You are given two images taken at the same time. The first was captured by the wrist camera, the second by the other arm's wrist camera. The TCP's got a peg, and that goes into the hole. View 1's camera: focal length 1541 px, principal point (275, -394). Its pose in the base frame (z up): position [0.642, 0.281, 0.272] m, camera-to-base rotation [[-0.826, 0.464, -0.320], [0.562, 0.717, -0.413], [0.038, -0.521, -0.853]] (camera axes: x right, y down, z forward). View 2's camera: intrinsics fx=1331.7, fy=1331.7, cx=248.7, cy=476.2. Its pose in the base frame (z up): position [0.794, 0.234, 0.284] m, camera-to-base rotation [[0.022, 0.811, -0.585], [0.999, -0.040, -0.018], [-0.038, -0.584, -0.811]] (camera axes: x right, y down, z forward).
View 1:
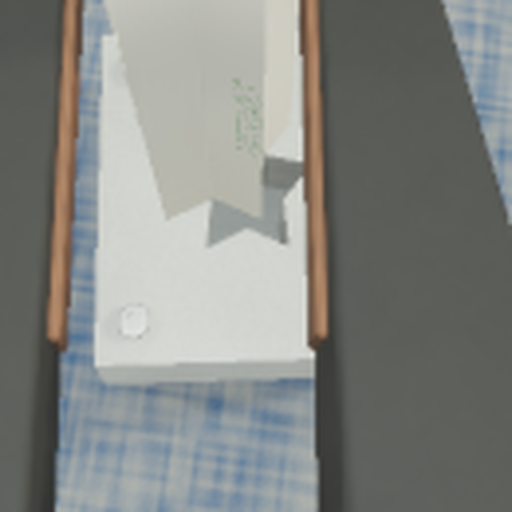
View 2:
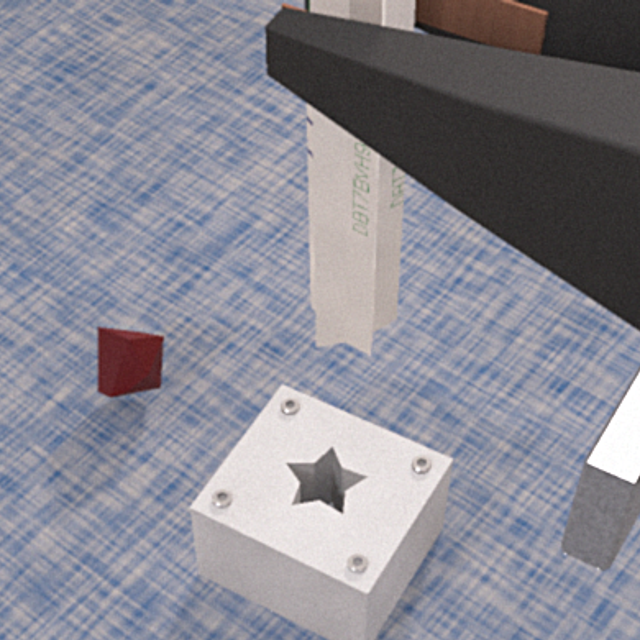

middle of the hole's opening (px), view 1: (246, 188)
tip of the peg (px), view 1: (214, 152)
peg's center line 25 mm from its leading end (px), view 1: (208, 96)
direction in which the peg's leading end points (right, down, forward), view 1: [-0.01, 0.52, 0.85]
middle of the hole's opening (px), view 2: (324, 480)
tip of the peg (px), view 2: (350, 323)
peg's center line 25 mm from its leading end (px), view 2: (352, 229)
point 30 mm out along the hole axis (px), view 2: (325, 400)
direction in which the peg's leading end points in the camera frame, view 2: [0.05, 0.57, 0.82]
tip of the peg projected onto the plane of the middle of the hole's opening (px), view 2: (344, 511)
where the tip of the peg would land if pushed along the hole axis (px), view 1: (212, 247)

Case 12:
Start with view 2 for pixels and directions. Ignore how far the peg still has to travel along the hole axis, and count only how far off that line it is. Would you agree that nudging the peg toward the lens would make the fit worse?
Yes

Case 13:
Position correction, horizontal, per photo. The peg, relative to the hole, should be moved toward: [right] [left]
Left

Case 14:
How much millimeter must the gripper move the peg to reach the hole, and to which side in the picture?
4.8 mm to the left

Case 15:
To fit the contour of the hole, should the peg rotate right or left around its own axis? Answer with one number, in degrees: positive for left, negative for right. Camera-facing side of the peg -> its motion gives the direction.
-1

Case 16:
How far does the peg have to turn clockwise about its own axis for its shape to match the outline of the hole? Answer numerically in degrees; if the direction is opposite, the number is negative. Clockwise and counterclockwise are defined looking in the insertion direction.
-1

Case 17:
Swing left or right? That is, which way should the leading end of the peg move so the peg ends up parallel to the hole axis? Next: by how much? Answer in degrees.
left, 1°

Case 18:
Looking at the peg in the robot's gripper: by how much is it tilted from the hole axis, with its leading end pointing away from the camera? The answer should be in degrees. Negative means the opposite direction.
1

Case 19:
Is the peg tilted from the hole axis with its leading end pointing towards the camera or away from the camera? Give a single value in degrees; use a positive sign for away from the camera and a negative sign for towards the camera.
1
